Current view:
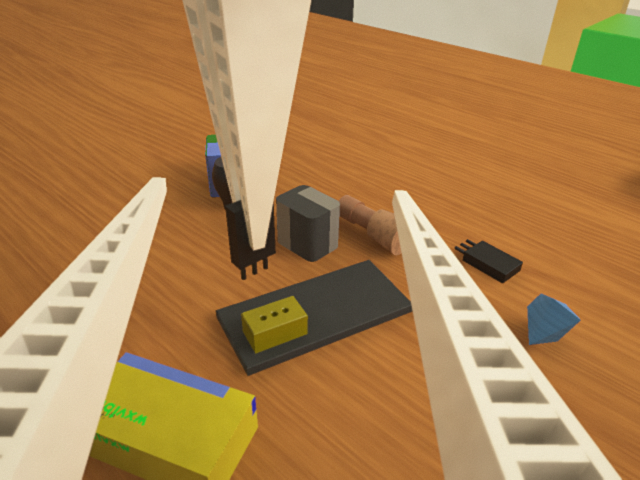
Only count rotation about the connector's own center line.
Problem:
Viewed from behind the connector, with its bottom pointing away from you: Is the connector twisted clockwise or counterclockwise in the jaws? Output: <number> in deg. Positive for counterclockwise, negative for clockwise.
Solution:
12.2
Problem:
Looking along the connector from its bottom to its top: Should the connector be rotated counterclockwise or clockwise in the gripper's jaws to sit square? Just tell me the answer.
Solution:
counterclockwise
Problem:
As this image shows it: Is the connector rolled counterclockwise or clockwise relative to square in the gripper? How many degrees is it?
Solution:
12.2° counterclockwise
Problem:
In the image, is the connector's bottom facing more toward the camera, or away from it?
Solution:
away
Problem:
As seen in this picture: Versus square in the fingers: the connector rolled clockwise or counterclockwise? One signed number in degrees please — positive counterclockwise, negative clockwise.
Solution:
12.2
